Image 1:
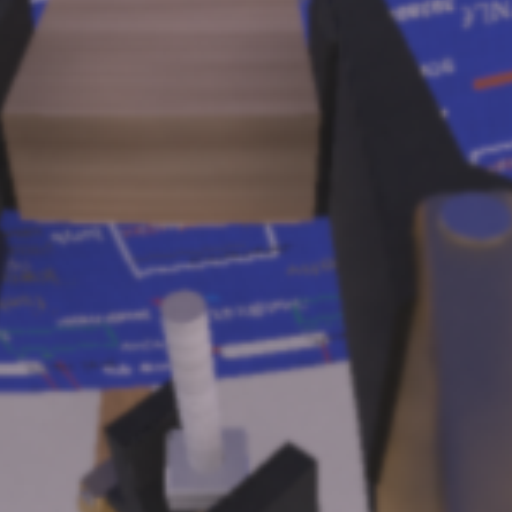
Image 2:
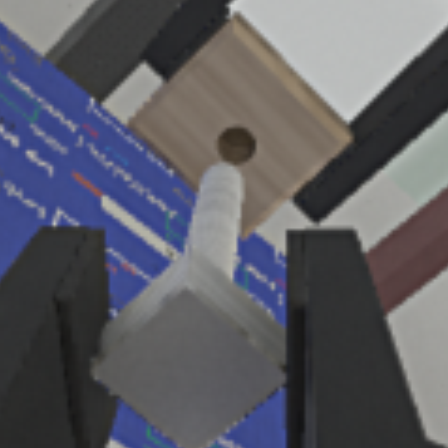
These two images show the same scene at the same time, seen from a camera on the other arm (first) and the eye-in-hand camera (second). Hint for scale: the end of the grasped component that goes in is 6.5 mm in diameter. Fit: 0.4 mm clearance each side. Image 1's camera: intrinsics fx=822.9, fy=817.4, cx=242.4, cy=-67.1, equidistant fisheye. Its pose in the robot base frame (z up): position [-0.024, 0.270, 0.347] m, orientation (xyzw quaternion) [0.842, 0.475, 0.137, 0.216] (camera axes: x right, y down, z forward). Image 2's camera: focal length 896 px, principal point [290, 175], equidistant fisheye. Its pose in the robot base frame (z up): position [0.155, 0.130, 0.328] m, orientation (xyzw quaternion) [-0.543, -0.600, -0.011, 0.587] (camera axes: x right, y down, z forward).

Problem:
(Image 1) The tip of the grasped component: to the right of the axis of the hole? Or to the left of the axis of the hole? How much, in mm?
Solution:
left, 1.3 mm

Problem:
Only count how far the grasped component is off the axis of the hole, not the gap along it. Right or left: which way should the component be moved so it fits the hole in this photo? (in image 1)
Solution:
right

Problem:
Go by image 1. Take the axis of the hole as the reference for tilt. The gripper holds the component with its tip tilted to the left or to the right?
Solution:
The tip is tilted to the left.

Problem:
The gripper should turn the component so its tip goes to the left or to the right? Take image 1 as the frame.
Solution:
So the tip goes to the right.

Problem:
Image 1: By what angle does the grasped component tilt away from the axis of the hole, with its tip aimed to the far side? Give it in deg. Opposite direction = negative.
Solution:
-2

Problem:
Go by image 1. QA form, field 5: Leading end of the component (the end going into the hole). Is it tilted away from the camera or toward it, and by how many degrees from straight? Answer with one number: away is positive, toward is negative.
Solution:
-2°

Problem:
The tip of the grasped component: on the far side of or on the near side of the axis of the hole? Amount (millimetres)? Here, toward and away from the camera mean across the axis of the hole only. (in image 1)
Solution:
near side, 0.2 mm
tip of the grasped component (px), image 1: [183, 307]
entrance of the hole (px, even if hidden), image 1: [183, 149]
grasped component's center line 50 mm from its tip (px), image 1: [208, 467]
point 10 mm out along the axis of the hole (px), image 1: [186, 209]
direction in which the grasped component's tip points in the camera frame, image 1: [-0.04, -0.91, -0.41]
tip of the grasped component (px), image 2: [222, 184]
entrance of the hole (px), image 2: [236, 145]
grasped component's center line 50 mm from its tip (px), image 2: [193, 351]
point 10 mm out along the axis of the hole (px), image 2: [233, 159]
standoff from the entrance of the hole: 29.2 mm
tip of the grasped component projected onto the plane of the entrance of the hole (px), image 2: [232, 139]
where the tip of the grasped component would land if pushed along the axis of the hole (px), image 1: [173, 150]
